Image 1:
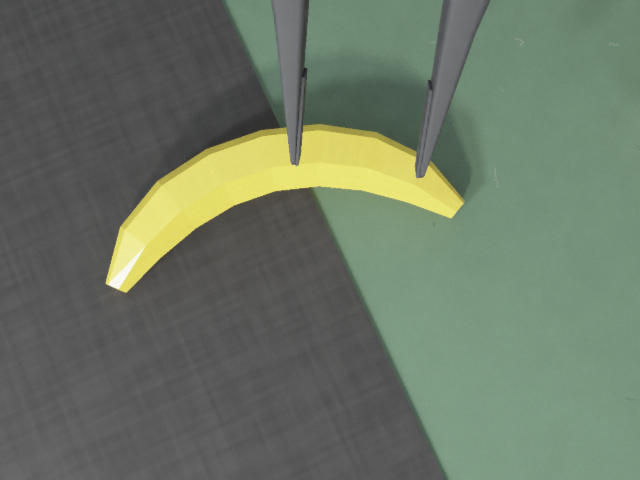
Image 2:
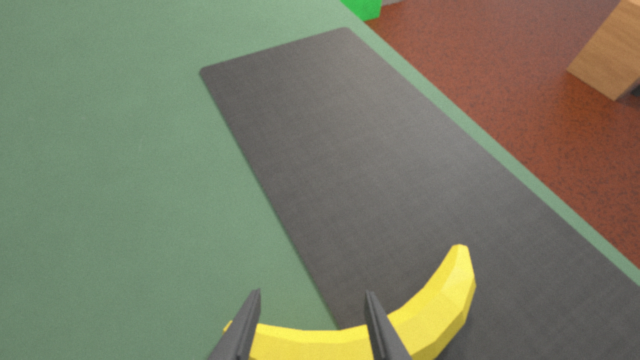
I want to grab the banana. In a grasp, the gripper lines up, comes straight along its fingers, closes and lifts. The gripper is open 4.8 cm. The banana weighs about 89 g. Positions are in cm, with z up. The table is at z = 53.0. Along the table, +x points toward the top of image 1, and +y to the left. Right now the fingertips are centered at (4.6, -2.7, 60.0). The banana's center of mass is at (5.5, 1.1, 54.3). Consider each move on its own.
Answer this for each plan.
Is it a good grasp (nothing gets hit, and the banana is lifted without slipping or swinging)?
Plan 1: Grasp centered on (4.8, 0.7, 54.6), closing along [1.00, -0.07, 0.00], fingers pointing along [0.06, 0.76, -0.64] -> No.
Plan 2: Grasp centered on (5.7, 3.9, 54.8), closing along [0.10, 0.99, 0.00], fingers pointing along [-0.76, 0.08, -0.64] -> No.
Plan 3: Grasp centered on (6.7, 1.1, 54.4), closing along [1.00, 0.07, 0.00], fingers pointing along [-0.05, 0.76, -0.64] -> Yes.
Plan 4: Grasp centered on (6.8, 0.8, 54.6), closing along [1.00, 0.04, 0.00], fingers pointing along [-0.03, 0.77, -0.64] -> Yes.
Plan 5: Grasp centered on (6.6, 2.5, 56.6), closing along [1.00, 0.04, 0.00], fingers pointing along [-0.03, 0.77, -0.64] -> No.
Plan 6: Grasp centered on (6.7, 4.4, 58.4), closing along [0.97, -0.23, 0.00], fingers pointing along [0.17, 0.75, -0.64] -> No.
